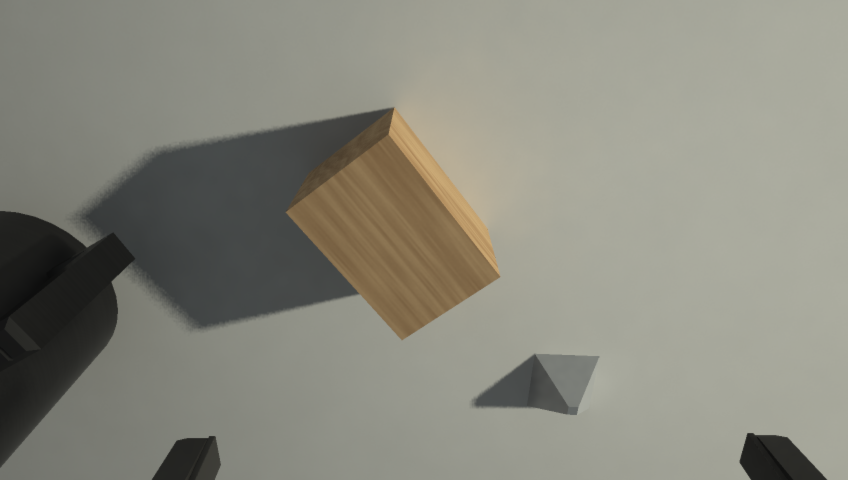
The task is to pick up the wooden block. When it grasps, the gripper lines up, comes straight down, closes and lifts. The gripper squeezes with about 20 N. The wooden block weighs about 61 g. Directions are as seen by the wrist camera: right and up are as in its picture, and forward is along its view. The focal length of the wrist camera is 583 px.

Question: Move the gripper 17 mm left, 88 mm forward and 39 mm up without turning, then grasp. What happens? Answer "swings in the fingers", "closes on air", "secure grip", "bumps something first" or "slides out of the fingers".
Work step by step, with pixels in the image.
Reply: Open fingertips: (262, 234) and (544, 232)
Their height above the table: 37 mm
Way in: clear.
The fingers overlap it by 5 mm from their tips.
Width at the pads: 50 mm
Once gripped, the pads press on it about 25° from head-on.
Weight: about 61 g
Center of mass: (398, 221), 3 mm horizontally from the middle of where it's gripped
The pads can hold that.
Answer: secure grip
